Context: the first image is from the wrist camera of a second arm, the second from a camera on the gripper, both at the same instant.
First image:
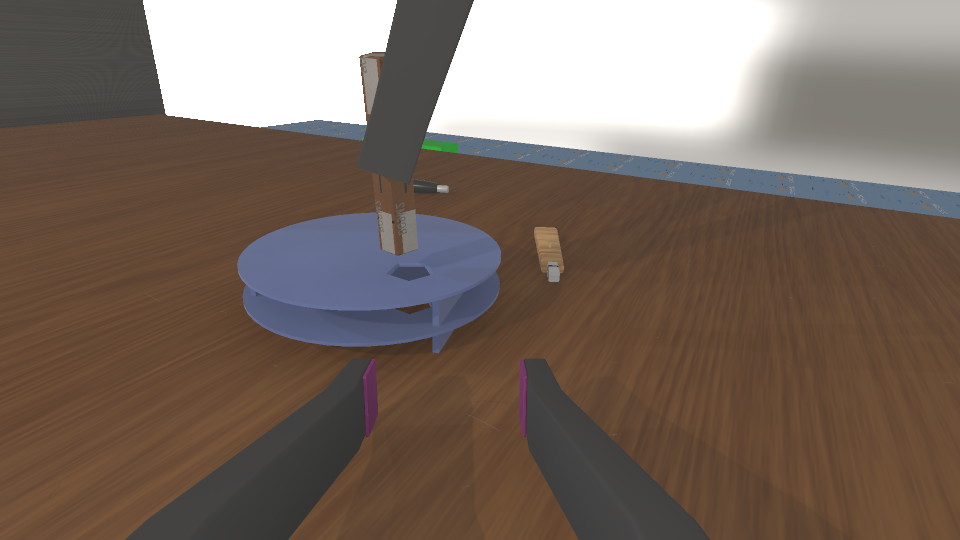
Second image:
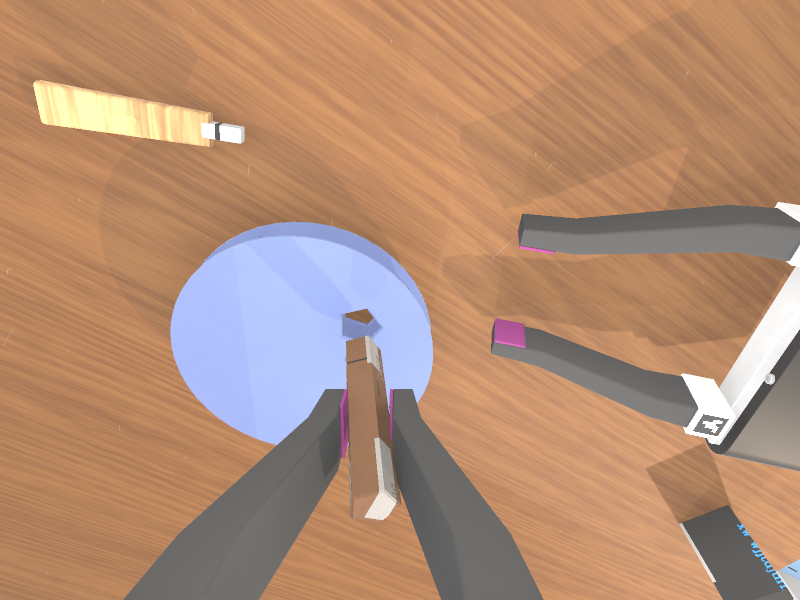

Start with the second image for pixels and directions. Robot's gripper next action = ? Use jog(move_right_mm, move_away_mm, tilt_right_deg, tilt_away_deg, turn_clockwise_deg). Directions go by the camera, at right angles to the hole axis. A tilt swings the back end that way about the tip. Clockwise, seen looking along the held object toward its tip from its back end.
jog(-2.2, -4.2, -7, -2, -1)
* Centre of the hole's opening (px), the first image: (410, 270)
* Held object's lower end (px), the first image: (400, 247)
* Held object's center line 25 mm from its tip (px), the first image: (395, 196)
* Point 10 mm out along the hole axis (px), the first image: (410, 250)
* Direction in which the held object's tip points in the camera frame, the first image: [0.00, 0.87, 0.50]
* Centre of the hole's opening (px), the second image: (359, 326)
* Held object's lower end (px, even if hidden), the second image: (361, 349)
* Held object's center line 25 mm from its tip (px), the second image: (364, 385)
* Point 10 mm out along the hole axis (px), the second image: (358, 338)
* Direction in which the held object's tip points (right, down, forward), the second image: [-0.11, -0.54, 0.83]
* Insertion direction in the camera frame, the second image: [0.00, -0.51, 0.86]
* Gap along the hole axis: 12.4 mm
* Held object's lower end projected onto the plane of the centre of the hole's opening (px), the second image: (363, 334)
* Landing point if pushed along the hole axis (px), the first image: (400, 272)
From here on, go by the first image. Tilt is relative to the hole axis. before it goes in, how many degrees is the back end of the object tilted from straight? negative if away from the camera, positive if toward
+6°
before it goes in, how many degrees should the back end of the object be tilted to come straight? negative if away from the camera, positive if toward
-6°
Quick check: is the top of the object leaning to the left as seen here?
Yes.
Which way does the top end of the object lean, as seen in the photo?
Left
